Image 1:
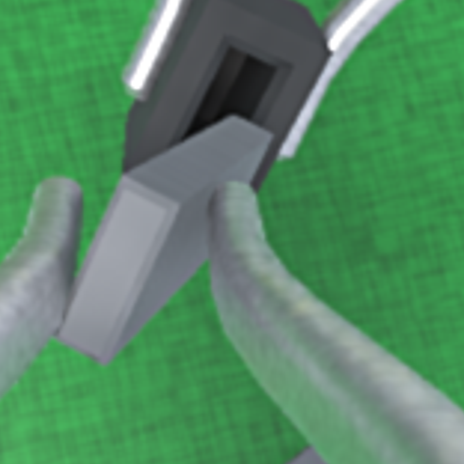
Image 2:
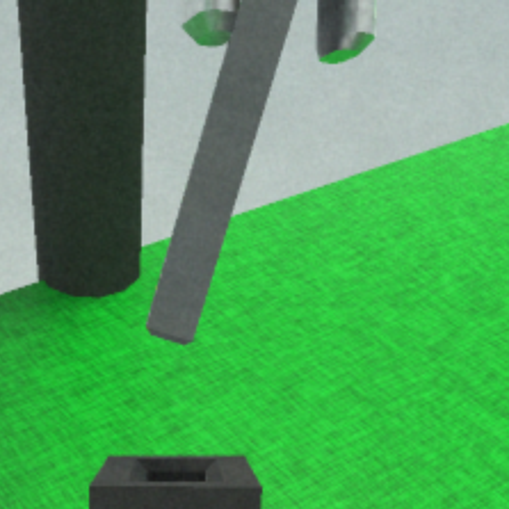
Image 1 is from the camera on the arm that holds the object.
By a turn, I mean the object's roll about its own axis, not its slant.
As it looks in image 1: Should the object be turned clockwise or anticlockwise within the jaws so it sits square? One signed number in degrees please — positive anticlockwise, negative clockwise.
23
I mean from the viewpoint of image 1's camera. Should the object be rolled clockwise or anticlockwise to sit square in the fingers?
anticlockwise
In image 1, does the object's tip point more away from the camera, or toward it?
away
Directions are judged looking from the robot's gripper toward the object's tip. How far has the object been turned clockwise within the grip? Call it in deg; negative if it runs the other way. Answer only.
23
